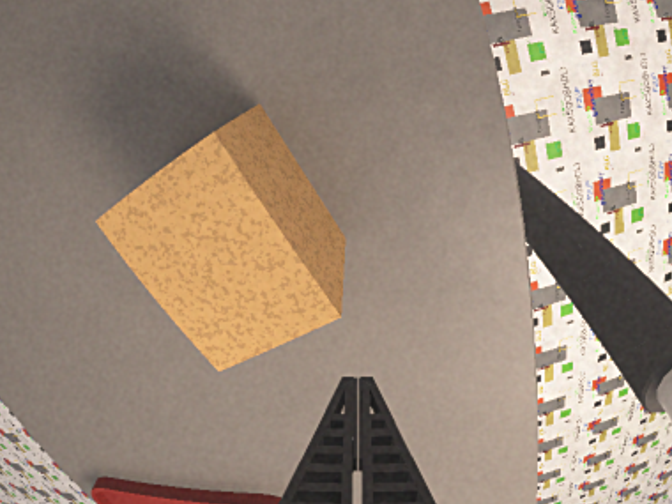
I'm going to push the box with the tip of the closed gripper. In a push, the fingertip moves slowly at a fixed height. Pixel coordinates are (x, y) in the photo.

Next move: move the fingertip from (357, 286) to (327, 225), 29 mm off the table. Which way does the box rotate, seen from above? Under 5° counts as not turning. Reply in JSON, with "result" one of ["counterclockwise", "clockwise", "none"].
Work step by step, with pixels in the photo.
In the photo, it goes mostly up.
The center of mass is at (236, 230). Projected to the push's height, it's at (242, 220).
The push's line passes right of the center of mass.
Pushing up, right of the center of mass, turns it counterclockwise.
Answer: {"result": "counterclockwise"}
